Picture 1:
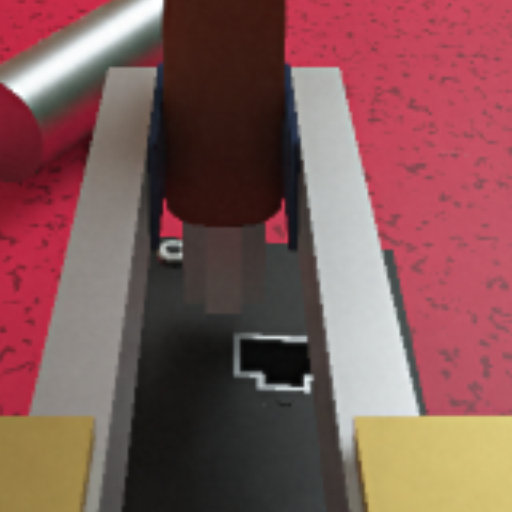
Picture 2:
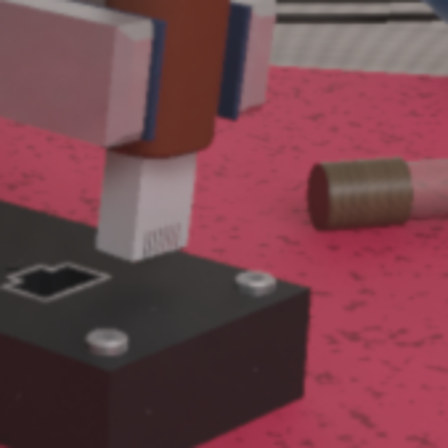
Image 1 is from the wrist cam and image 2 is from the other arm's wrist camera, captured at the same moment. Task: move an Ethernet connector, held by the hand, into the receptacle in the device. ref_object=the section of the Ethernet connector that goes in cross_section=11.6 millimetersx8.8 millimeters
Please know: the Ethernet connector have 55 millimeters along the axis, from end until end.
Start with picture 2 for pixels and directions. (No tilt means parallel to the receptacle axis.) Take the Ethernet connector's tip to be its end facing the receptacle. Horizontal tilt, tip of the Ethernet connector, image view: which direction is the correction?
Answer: Right
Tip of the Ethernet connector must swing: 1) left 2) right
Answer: 2
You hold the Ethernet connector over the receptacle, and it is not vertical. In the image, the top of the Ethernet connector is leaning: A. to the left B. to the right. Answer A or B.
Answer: B
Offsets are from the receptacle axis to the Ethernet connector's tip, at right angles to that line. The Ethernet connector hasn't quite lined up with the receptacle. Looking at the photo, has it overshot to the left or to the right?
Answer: It has overshot to the right.
